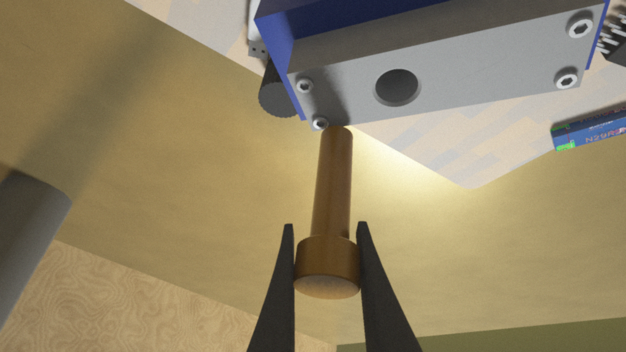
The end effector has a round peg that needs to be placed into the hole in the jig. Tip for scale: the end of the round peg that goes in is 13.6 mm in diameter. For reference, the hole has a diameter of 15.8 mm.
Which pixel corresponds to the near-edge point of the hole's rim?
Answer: x=398, y=70

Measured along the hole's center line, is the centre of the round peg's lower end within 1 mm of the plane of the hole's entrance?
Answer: No

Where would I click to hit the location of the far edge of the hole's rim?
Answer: x=395, y=104

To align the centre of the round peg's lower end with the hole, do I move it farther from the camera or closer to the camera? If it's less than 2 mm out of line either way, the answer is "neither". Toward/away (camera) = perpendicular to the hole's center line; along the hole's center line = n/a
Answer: Closer

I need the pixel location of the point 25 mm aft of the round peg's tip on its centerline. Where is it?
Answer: x=333, y=181

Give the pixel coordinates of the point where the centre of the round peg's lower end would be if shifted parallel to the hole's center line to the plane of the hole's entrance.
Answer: x=337, y=128

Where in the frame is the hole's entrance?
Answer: x=396, y=88

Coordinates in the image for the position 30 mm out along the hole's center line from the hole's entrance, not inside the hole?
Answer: x=400, y=148

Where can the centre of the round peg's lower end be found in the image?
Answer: x=337, y=133

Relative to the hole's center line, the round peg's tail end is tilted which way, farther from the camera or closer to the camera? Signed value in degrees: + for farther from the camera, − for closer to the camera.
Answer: 0

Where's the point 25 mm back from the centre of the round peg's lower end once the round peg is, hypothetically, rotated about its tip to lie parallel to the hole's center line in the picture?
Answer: x=333, y=181
